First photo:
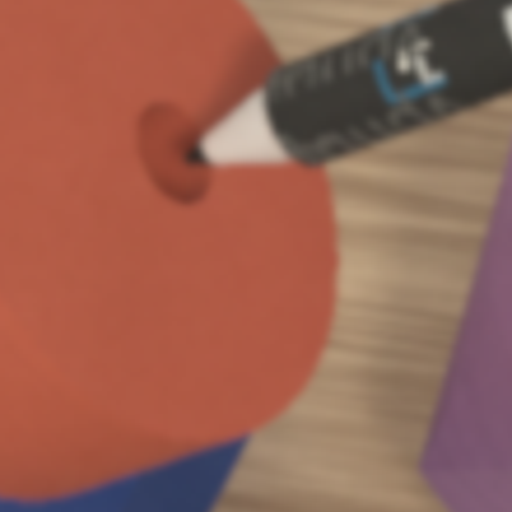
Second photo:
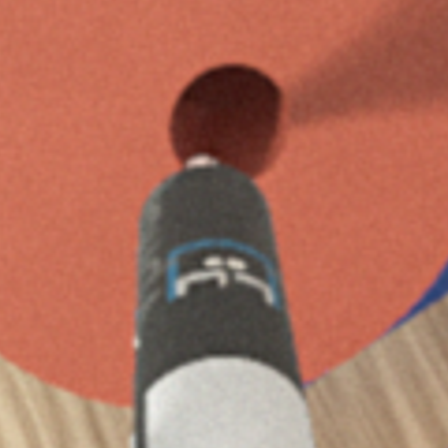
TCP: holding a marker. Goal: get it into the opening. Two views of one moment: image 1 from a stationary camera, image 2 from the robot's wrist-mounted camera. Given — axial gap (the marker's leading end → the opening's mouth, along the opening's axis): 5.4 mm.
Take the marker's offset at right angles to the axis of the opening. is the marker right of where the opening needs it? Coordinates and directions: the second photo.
no
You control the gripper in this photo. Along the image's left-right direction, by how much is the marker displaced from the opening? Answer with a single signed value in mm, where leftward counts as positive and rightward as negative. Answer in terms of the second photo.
+4.8 mm
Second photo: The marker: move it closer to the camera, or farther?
Closer
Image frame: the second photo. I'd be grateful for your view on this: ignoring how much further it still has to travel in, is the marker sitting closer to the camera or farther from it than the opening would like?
farther
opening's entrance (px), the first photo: (174, 152)
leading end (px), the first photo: (186, 160)
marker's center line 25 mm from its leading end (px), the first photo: (305, 113)
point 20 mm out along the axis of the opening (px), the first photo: (268, 116)
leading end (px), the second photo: (199, 161)
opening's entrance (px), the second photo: (229, 127)
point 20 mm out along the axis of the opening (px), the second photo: (236, 180)
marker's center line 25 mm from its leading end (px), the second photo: (205, 234)
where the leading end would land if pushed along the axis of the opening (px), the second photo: (198, 147)
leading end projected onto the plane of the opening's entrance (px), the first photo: (161, 169)
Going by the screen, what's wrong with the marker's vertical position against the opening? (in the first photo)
It's low
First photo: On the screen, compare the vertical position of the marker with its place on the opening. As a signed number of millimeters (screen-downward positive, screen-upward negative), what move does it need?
-1.8 mm
